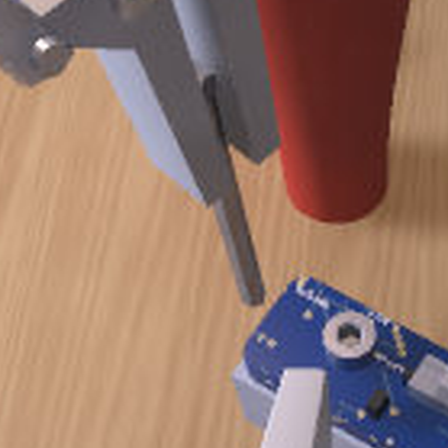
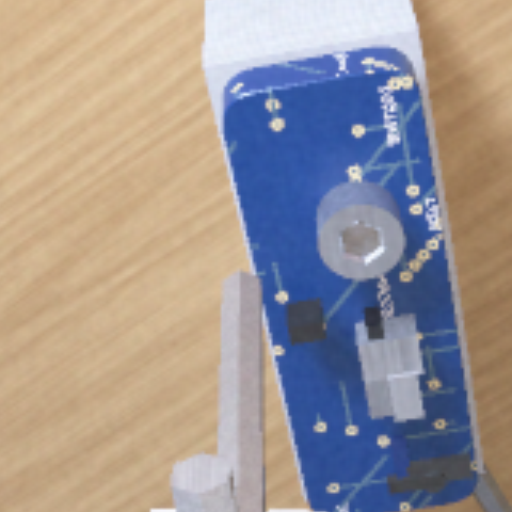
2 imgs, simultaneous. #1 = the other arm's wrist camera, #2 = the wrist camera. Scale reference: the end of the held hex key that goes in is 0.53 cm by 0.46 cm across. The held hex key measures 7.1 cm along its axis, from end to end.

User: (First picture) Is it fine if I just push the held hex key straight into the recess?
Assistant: Not yet. Roll the held hex key 4° counterclockwise, as seen from its back end. Shift the held hex key 19 mm right and 3 mm farther from the camera. Then push it straight in.
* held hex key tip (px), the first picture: (253, 297)
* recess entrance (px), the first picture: (349, 334)
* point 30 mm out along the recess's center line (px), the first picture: (342, 268)
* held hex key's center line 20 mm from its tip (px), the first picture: (239, 247)
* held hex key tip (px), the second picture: (242, 287)
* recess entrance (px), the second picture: (361, 242)
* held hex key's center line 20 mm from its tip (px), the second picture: (241, 378)
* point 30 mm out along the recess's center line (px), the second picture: (378, 359)
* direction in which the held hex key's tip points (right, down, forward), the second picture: [0.01, -0.67, 0.74]
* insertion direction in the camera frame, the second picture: [0.00, -0.67, 0.74]
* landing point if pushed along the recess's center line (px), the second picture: (240, 182)
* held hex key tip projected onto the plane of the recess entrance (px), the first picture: (269, 357)
